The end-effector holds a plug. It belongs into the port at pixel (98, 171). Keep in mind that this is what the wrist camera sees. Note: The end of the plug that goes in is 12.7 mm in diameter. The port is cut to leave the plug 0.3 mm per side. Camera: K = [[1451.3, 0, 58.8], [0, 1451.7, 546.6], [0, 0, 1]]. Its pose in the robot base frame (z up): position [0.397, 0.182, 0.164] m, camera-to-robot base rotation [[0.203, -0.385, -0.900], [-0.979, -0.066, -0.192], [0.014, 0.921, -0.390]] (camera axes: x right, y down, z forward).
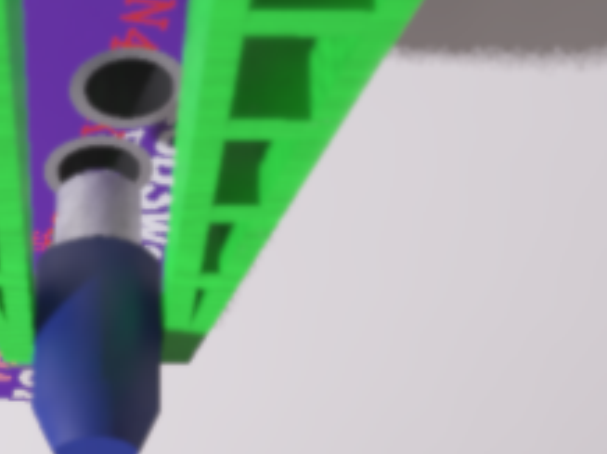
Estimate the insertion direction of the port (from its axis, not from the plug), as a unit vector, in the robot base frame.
[0.00, 0.00, -1.00]
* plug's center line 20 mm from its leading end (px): (98, 306)
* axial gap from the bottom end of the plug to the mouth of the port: 11.4 mm
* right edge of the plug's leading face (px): (129, 187)
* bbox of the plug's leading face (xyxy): [70, 169, 129, 203]
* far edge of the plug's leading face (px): (100, 203)
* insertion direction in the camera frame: [-0.01, -0.92, 0.39]
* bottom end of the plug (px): (99, 187)
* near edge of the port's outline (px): (98, 143)
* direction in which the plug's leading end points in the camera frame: [0.02, -0.94, 0.34]

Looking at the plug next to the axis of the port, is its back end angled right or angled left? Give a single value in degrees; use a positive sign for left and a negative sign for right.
2.3

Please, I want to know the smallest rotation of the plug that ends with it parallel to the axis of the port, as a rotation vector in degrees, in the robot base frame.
[1, 3, 0]
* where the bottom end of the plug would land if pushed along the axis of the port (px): (97, 125)

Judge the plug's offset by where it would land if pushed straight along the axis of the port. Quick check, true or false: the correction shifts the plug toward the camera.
False

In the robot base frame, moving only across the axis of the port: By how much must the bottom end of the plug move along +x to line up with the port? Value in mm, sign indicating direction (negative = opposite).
-10.7

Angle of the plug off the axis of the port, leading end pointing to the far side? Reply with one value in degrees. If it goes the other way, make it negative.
-2.9

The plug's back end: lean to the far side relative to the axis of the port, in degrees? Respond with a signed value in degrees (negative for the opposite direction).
2.9
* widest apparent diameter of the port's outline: 84 px
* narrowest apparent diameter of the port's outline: 52 px
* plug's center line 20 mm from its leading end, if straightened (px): (103, 302)
